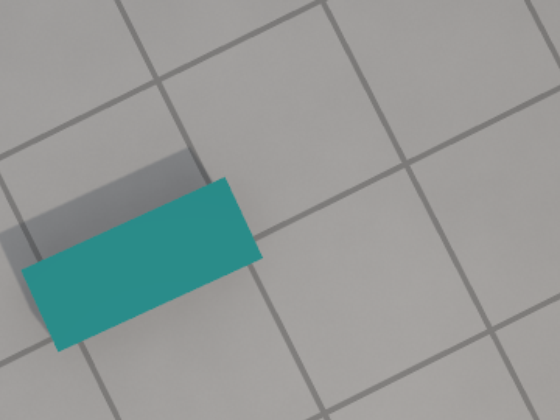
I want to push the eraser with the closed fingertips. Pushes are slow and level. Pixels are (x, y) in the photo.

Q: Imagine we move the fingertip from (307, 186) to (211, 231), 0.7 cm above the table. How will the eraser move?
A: It slides along with almost no turn.

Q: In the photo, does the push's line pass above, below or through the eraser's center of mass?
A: Through it

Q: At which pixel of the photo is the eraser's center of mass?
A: (139, 265)

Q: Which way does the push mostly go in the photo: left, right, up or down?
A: left
